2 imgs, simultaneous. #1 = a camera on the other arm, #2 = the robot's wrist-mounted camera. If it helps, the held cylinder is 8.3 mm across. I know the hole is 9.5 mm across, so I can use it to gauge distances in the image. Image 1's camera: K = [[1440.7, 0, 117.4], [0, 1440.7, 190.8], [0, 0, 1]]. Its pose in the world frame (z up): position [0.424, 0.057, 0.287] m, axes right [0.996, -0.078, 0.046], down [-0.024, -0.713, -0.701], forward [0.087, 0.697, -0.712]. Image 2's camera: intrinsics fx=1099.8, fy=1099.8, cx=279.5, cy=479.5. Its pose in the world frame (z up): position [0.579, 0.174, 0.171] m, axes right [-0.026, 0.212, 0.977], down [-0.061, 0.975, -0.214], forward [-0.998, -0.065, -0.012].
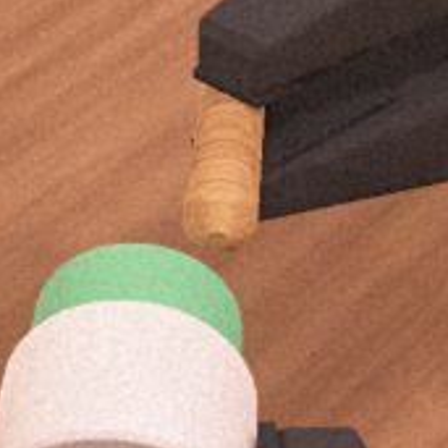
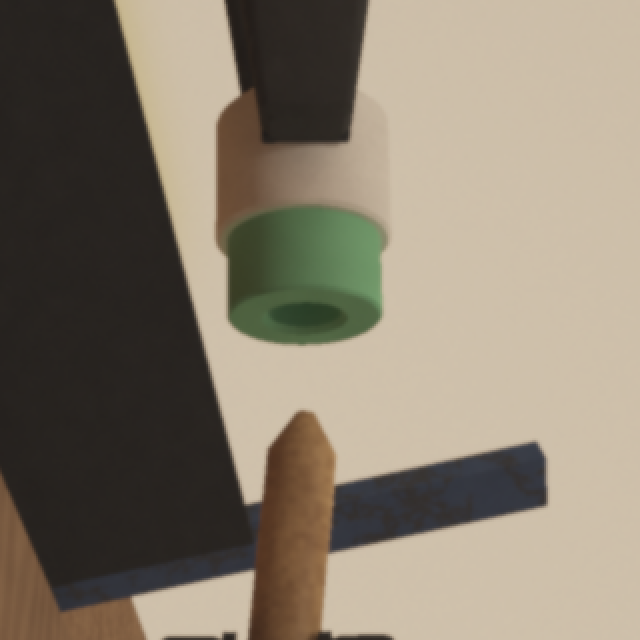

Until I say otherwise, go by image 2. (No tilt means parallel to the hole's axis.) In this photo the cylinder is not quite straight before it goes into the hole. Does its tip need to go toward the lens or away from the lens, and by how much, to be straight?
Toward the lens, 2°
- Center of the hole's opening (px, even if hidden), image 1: [138, 324]
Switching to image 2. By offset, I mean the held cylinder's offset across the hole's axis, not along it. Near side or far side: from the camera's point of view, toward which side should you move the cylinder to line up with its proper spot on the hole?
Far side
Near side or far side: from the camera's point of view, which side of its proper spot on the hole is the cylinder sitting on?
Near side
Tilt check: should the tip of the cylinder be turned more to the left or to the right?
left
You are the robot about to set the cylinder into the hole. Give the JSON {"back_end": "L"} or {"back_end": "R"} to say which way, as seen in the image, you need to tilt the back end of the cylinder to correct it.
{"back_end": "R"}
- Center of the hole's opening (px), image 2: [304, 319]
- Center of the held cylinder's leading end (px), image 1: [216, 241]
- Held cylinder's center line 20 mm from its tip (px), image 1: [226, 158]
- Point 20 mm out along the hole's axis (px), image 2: [306, 468]
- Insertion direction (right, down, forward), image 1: [-0.09, 0.55, -0.83]
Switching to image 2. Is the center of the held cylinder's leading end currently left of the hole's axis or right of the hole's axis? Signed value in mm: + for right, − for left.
-0.1
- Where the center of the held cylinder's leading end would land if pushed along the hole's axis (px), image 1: [212, 331]
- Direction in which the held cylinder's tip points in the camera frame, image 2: [0.10, -0.96, 0.26]
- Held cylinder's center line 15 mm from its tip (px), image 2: [294, 535]
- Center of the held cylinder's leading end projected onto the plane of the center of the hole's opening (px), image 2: [304, 297]
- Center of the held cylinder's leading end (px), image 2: [305, 413]
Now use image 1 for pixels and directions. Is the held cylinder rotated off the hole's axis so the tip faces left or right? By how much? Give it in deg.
2° left
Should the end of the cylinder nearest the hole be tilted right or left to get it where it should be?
right
